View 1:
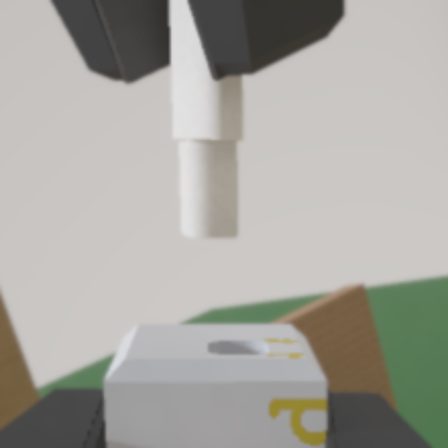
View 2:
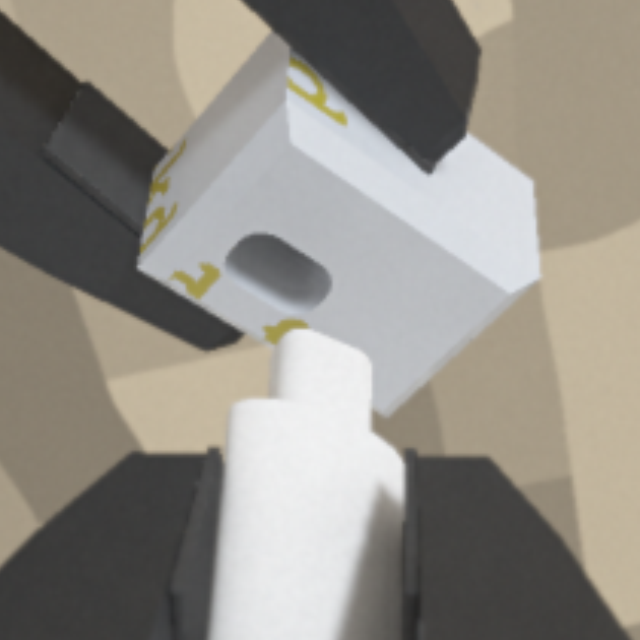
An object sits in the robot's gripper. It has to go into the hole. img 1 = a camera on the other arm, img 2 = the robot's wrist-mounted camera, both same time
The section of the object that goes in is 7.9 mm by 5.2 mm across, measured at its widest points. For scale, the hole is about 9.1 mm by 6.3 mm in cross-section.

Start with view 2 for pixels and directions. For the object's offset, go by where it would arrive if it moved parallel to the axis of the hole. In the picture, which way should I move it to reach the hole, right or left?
left
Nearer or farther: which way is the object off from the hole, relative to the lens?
Nearer
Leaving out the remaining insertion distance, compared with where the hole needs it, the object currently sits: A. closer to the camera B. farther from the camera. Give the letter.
A
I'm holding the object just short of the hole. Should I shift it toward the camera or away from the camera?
I should shift it away from the camera.
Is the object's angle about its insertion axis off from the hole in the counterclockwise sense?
Yes.
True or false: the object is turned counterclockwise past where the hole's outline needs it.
True
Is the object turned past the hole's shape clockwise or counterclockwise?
counterclockwise
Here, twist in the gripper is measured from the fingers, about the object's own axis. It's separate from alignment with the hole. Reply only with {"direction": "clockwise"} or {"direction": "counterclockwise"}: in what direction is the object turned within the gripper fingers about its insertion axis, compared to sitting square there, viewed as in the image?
{"direction": "clockwise"}
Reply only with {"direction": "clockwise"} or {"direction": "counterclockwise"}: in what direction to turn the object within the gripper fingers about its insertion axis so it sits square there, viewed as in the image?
{"direction": "counterclockwise"}
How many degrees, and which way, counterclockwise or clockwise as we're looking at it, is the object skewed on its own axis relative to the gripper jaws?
28 degrees clockwise
